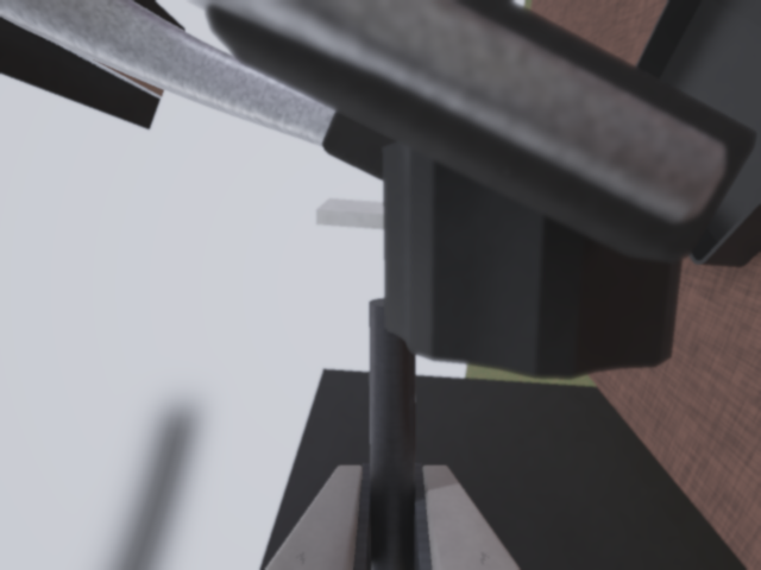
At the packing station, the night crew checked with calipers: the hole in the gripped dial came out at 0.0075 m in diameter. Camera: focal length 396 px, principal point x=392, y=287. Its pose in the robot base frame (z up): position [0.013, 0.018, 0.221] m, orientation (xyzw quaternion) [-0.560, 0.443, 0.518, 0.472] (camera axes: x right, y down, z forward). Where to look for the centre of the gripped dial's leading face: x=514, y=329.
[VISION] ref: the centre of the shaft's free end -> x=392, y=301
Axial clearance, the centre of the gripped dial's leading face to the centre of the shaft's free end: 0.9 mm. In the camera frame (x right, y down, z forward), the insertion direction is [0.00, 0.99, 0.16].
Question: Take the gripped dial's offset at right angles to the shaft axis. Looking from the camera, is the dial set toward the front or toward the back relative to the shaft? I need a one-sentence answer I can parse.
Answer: It is set toward the front.
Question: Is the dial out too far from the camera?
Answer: No
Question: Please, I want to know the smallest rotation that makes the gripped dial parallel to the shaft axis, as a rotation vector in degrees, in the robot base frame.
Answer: [0, 0, 0]
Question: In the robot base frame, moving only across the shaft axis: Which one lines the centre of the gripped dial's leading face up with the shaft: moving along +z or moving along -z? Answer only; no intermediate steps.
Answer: +z
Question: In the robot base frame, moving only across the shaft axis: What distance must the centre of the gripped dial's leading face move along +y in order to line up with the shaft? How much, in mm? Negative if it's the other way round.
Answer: 19.1
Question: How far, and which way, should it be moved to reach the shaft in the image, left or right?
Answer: 14.6 mm left
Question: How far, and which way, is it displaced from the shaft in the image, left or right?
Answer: 14.6 mm right
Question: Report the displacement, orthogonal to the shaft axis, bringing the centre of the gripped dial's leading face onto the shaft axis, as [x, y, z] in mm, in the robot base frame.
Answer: [-0.9, 19.1, 12.1]
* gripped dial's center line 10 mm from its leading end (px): x=519, y=229
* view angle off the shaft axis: 79 degrees
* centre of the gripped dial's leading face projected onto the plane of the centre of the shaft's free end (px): x=514, y=339
